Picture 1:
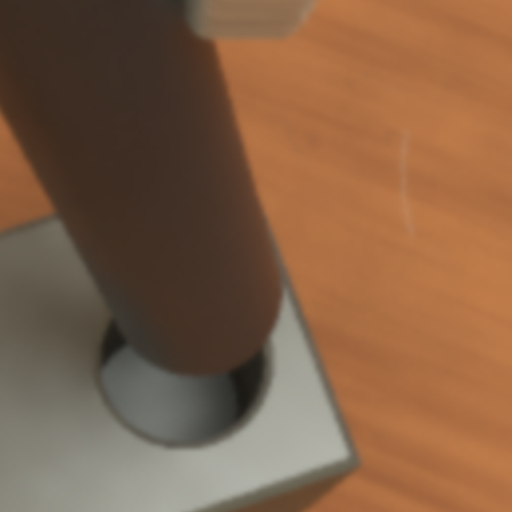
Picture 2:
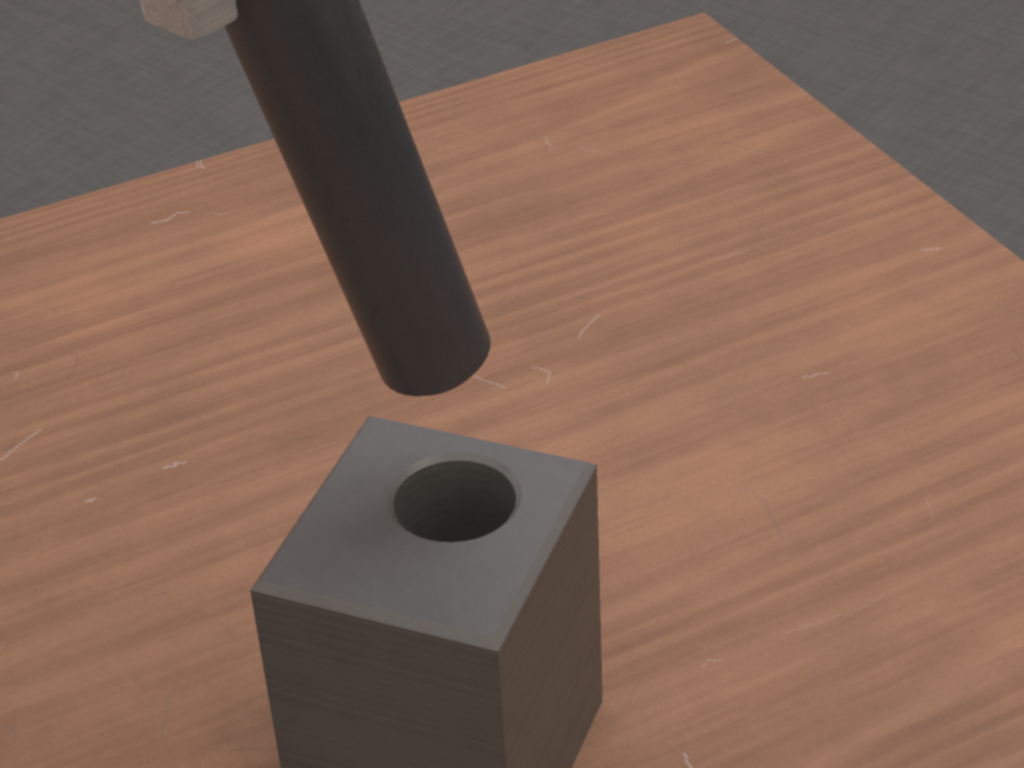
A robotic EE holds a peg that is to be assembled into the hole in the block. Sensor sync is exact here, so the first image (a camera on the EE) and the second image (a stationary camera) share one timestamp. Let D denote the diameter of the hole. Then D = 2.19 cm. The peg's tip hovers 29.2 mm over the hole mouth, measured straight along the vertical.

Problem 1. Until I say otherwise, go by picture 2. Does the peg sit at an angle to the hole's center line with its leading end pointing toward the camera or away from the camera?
Away
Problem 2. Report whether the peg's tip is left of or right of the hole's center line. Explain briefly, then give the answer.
Leading end at [438, 363], hole at [454, 496]
Gap along the axis ≈ 29.2 mm
Pushed straight in, it lands at [449, 493]
Its miss has a component of 4.7 px left
Scale that way ≈ 5.66 px/mm
Offset = 4.7 / 5.66 = 0.8 mm
=> Left
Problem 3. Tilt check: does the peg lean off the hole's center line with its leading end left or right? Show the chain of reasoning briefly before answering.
Leading end at [438, 363]
50 mm back along its center line: [341, 129]
If it were straight, that would be at [416, 104]
The difference has a component of 77.1 px left
At about 6.57 px/mm, that's 77.1 / 6.57 = 11.7 mm
Its top leans asin(11.7 / 50) = 14° that way, so its leading end points right
=> Right
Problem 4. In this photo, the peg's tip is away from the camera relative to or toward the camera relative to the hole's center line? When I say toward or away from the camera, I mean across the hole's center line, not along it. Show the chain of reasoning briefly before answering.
Leading end at [438, 363], hole at [454, 496]
Gap along the axis ≈ 29.2 mm
Pushed straight in, it lands at [449, 493]
Its miss has a component of 3.0 px away from the camera
Scale that way ≈ 3.73 px/mm
Offset = 3.0 / 3.73 = 0.8 mm
=> Away
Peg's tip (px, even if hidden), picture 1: [200, 301]
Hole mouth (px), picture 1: [182, 358]
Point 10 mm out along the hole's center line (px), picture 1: [188, 343]
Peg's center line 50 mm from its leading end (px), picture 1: [126, 121]
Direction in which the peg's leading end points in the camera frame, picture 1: [0.21, 0.36, 0.91]
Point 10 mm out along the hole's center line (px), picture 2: [450, 453]
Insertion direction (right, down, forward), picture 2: [0.04, 0.78, 0.62]
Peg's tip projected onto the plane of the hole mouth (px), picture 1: [182, 350]
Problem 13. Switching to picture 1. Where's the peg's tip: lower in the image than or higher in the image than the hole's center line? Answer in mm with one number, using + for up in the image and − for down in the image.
+1.2
